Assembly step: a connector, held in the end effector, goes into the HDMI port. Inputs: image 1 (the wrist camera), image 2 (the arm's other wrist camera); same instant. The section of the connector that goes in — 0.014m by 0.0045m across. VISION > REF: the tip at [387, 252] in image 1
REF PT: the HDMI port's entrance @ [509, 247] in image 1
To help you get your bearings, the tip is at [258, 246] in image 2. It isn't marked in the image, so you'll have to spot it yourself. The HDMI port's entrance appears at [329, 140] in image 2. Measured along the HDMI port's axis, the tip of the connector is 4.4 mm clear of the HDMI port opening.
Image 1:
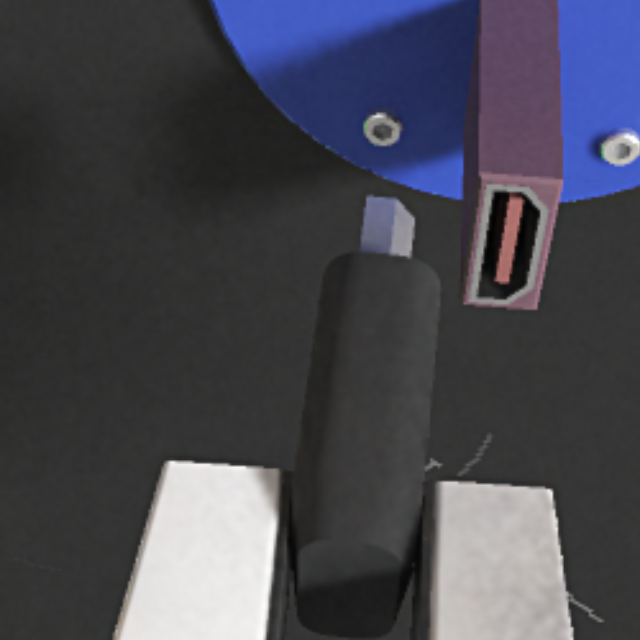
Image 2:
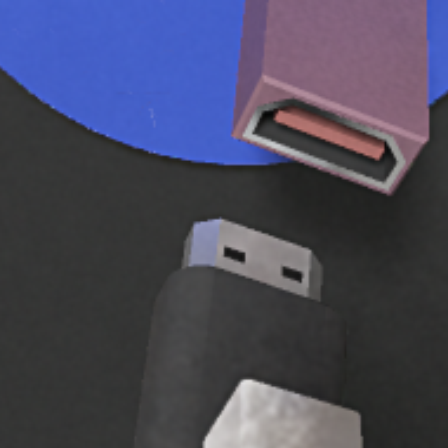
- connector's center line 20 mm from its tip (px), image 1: [368, 417]
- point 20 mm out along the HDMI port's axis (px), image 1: [509, 406]
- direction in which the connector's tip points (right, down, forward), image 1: [0.07, -0.84, 0.54]
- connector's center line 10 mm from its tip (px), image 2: [250, 322]
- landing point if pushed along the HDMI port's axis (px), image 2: [260, 215]
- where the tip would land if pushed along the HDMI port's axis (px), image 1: [389, 219]

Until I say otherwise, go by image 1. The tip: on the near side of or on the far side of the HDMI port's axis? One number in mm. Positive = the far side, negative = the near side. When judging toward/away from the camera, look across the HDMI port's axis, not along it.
-3

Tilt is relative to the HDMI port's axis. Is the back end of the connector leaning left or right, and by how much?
Left, 2°

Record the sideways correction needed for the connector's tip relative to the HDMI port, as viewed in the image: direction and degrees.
Left, 2°

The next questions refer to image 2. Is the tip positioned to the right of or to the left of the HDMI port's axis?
left

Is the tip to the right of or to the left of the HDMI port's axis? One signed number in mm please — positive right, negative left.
-6
